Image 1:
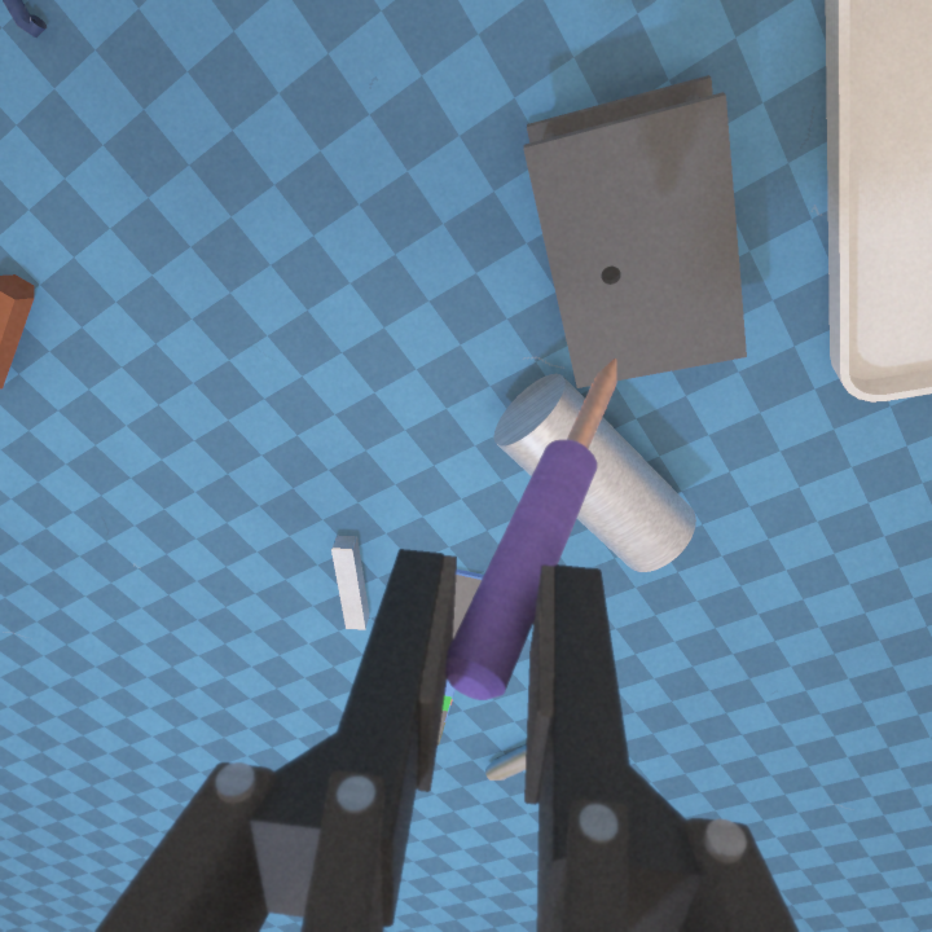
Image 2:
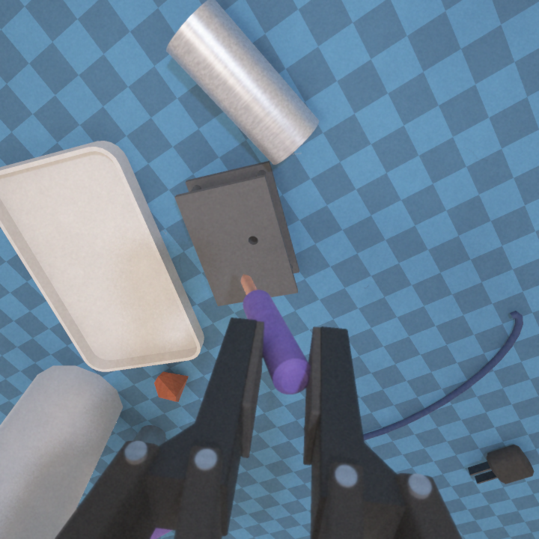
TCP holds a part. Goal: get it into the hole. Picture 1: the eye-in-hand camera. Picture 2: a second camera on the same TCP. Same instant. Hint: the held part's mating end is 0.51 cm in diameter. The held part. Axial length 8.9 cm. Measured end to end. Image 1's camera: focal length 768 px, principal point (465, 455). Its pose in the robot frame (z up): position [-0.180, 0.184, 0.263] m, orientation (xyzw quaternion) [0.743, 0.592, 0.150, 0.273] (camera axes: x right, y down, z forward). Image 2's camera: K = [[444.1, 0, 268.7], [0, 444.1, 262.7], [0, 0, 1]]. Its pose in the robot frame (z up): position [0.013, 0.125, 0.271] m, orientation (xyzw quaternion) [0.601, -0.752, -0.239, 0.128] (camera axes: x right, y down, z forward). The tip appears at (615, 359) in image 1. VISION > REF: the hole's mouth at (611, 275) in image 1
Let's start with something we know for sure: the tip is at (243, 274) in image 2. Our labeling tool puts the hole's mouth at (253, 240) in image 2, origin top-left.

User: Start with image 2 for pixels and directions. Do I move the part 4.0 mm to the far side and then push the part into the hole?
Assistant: Not yet. Swing the part's rear end 14° left and 17° to the far side, pivoting on its tip. Then make that move, and slide it straight in.
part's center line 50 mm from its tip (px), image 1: (545, 515)
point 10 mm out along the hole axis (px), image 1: (613, 290)
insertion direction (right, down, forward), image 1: [0.10, -0.58, 0.81]
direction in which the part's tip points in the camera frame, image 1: [0.40, -0.70, 0.60]
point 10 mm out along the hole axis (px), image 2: (250, 249)
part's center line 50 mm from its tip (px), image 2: (265, 320)
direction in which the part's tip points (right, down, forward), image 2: [-0.22, -0.31, 0.93]
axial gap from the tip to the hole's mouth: 41.6 mm
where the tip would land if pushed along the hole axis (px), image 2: (254, 234)
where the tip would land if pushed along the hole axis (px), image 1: (606, 288)
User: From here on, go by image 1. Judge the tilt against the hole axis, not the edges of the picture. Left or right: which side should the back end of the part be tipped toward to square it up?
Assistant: Right
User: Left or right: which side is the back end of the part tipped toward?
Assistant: Left
